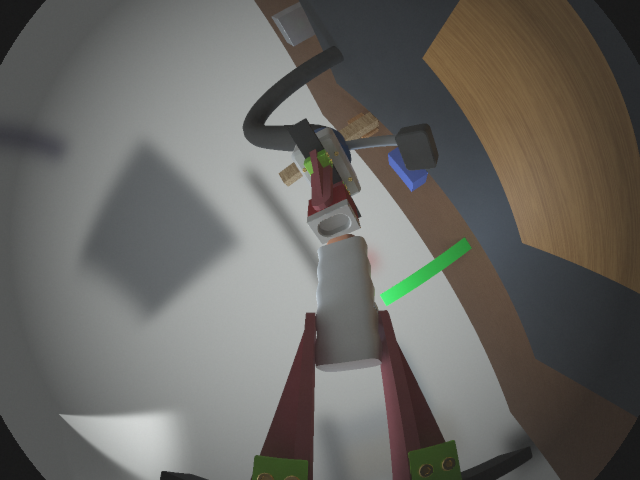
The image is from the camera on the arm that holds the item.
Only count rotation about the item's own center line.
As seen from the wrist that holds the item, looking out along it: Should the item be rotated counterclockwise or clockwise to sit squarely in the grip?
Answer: clockwise
